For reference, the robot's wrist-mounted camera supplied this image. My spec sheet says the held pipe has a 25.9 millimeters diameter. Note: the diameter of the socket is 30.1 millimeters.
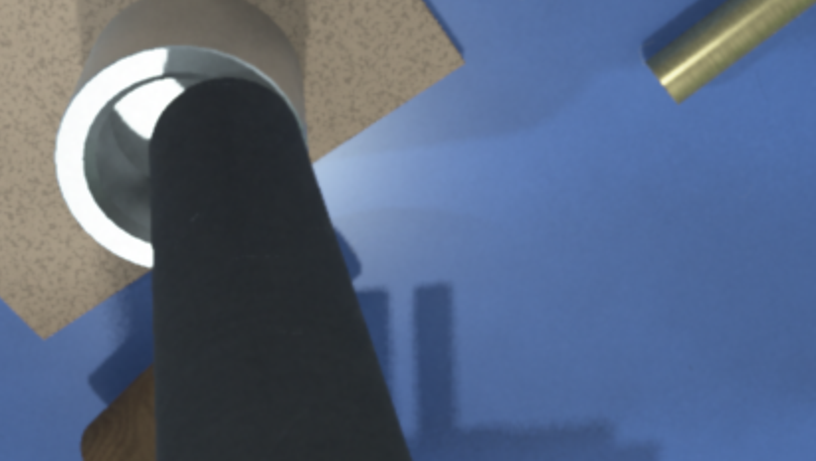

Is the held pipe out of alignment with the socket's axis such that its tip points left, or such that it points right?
Left

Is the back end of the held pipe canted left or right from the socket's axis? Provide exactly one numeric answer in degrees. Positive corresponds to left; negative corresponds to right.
-6

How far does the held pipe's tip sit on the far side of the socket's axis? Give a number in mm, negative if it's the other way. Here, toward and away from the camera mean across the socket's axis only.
-5

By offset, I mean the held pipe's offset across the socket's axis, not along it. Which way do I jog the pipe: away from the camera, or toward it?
away

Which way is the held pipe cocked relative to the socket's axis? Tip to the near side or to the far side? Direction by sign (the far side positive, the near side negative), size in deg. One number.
+1
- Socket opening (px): (183, 164)
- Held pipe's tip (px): (226, 147)
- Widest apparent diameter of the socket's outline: 177 px
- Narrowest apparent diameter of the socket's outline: 156 px
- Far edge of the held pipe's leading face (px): (217, 215)
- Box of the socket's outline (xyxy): [94, 83, 271, 240]
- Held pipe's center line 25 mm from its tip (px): (238, 215)
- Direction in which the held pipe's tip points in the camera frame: [-0.23, -0.37, 0.90]
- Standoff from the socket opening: 2 mm
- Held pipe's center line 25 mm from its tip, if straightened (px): (220, 216)
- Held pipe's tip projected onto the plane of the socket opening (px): (226, 144)
